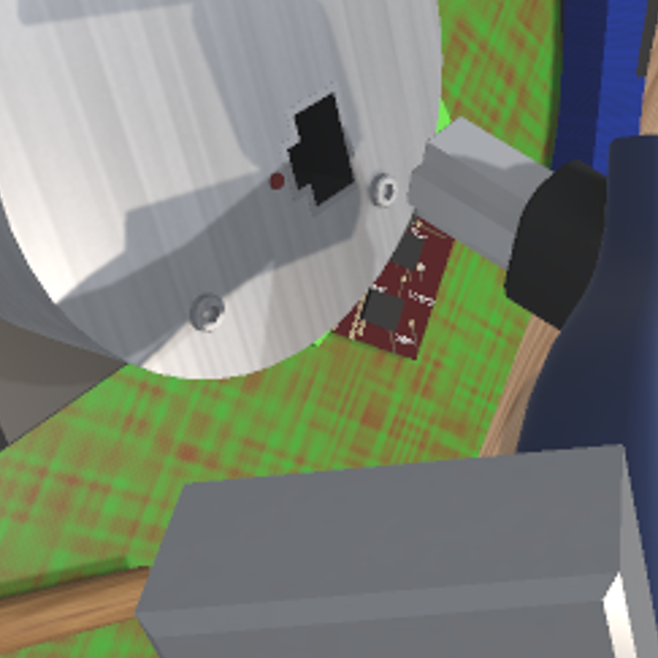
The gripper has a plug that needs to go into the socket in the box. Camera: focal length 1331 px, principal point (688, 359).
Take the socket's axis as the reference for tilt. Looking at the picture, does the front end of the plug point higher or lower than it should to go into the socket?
higher

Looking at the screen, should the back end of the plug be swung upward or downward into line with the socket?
upward

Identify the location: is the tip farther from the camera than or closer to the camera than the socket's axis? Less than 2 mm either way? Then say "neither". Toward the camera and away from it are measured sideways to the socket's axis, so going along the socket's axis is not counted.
farther
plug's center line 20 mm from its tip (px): (573, 249)
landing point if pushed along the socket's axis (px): (357, 148)
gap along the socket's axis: 12 mm
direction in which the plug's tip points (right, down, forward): [-0.84, -0.52, 0.16]
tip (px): (436, 164)
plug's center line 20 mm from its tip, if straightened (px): (576, 194)
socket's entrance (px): (324, 149)

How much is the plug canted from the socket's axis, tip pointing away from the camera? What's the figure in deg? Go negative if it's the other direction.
-14
